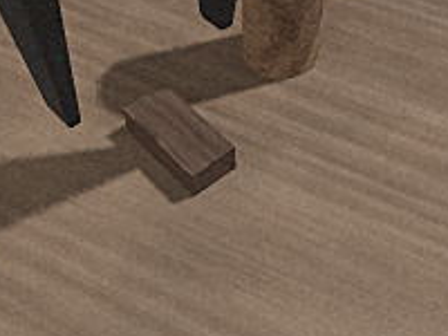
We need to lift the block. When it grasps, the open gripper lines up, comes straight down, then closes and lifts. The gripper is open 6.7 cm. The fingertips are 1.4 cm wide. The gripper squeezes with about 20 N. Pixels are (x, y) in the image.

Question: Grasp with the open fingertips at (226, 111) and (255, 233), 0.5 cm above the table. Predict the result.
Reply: A finger catches its edge, and pushes it aside.
